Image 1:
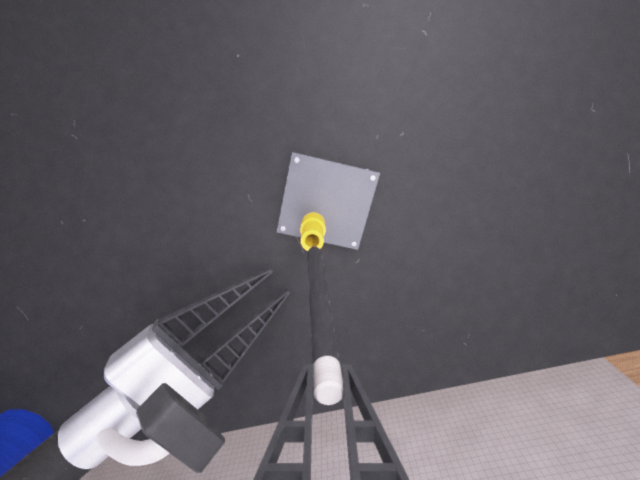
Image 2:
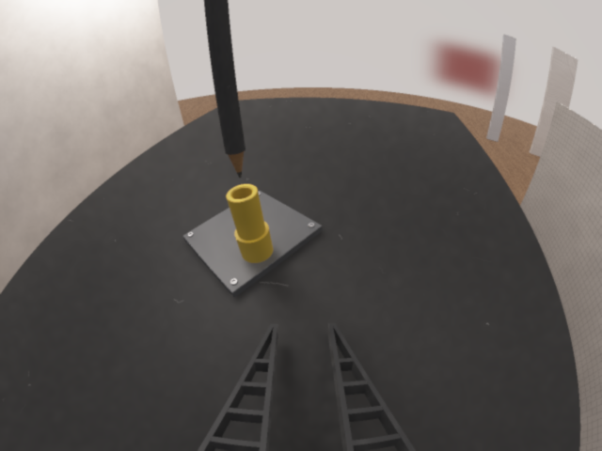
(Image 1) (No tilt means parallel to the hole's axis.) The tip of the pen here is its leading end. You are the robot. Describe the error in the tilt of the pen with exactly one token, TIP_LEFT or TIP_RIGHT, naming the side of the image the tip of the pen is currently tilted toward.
TIP_LEFT
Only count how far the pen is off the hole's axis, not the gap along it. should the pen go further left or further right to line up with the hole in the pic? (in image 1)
further left
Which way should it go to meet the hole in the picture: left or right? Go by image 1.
Left
